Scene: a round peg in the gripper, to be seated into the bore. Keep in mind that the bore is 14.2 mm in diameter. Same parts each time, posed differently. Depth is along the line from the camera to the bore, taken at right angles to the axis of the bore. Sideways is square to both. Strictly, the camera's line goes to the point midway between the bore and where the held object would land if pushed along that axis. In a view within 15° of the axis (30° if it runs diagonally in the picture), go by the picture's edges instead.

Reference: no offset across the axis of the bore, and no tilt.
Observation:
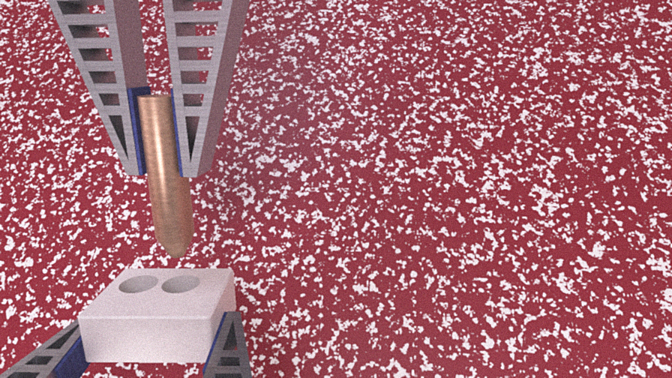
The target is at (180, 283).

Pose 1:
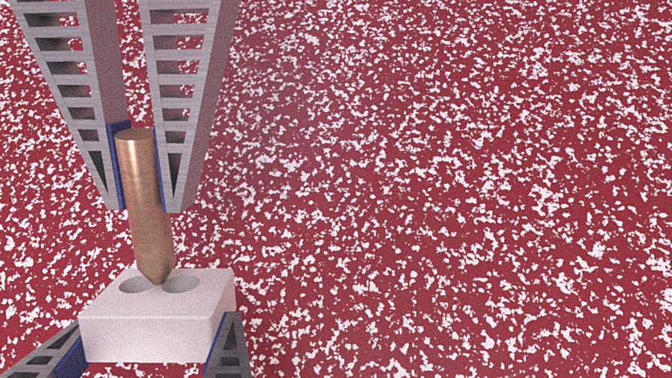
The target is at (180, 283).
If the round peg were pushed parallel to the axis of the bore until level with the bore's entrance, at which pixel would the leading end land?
(159, 284)

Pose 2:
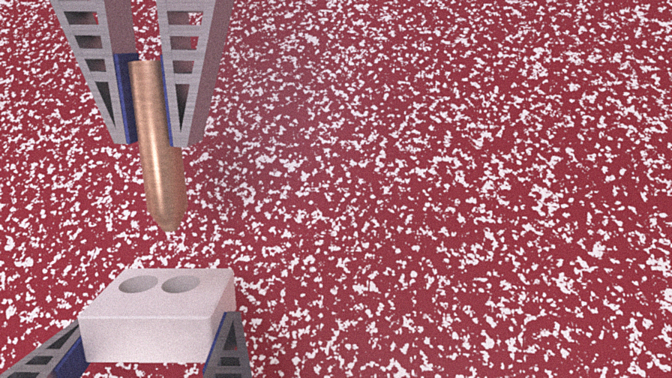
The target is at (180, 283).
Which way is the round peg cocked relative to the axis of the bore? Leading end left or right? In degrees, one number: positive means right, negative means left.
0
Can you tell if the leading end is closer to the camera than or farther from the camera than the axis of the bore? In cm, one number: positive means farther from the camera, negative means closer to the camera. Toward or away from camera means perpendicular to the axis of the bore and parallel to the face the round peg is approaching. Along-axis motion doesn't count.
-0.2
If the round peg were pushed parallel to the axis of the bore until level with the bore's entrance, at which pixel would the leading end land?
(177, 287)

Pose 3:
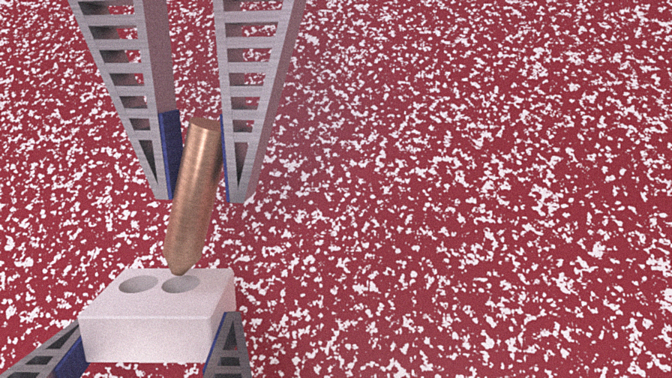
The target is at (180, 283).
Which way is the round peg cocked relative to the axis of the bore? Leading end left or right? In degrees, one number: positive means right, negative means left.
-15
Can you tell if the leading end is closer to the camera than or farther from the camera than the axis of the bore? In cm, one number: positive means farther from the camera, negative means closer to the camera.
-0.2
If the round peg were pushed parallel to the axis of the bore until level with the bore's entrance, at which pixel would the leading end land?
(179, 286)

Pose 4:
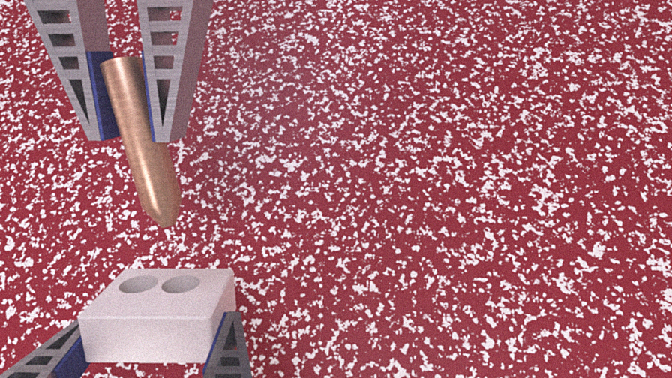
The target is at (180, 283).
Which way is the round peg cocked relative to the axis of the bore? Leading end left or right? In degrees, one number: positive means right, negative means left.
9
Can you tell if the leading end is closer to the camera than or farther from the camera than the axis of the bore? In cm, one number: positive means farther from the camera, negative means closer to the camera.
-0.3
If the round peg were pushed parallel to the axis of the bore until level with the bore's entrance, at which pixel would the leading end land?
(176, 288)
